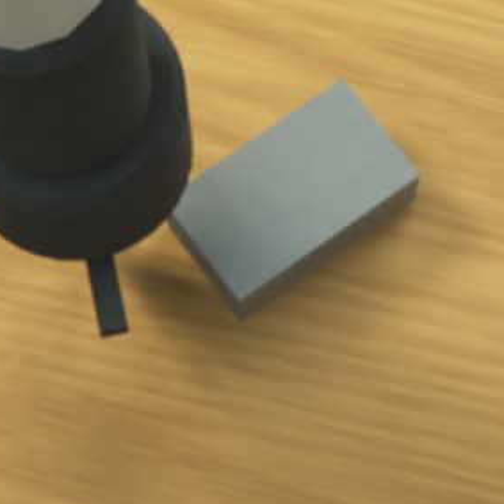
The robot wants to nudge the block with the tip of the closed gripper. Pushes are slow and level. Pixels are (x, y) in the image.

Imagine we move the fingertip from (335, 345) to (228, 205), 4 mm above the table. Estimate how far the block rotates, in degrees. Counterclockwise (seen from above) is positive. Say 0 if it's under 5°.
-50
